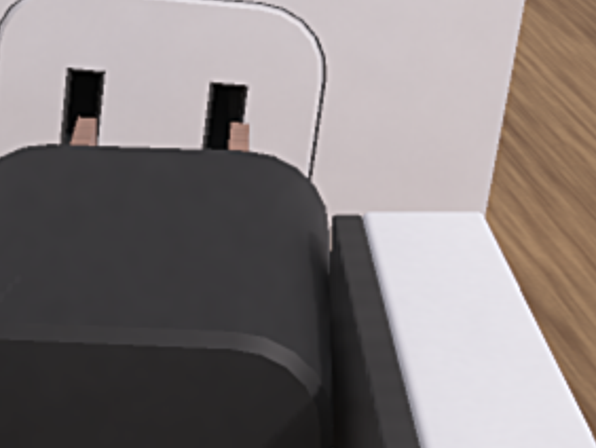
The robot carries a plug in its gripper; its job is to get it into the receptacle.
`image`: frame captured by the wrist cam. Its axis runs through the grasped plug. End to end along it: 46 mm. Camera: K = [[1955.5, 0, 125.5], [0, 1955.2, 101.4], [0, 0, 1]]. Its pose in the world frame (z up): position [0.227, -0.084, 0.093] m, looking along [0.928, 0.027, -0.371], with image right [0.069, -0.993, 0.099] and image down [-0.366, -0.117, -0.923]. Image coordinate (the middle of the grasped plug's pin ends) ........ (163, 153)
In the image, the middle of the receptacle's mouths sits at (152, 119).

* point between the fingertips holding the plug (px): (126, 305)
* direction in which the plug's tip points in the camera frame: [0.09, -0.37, 0.93]
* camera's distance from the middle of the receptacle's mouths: 17.4 cm
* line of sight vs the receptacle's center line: 22 degrees
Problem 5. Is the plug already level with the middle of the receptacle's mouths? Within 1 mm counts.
no
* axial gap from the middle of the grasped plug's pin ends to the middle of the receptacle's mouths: 11.2 mm
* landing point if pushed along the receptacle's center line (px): (163, 103)
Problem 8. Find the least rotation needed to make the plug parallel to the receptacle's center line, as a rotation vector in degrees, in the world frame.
[0, 0, 4]
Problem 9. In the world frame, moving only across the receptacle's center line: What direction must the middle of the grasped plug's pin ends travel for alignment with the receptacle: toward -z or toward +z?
-z
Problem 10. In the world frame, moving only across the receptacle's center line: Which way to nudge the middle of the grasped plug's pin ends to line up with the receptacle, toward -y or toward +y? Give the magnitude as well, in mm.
+y, 0.8 mm
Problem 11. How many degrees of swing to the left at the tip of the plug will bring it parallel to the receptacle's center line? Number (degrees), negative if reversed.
4
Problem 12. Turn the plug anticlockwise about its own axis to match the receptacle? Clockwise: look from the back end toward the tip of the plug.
no
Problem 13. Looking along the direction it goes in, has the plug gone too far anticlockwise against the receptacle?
Yes
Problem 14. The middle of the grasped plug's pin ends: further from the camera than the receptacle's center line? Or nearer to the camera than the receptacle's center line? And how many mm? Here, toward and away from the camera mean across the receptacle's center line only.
nearer, 1.5 mm
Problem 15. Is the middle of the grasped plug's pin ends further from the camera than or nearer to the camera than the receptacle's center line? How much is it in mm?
nearer, 1.5 mm
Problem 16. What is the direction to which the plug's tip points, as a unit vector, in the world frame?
[1.00, -0.02, 0.00]
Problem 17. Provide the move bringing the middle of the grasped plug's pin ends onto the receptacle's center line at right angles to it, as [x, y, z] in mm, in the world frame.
[0.0, 0.8, -1.6]
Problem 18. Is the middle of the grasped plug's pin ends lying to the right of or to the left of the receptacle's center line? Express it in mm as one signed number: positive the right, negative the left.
0.9
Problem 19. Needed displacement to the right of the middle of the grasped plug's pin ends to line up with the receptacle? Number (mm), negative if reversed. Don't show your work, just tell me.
-0.9
